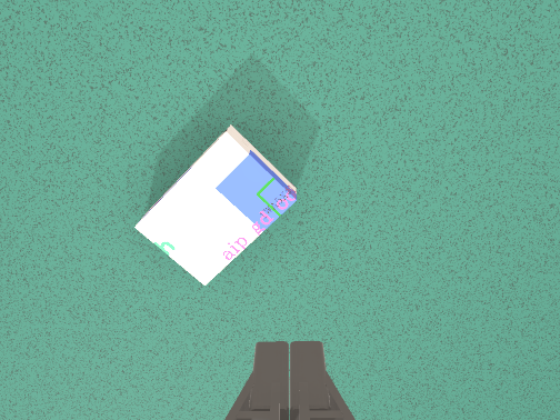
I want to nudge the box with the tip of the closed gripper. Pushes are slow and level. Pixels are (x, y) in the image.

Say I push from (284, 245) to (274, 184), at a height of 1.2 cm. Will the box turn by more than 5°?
Yes.
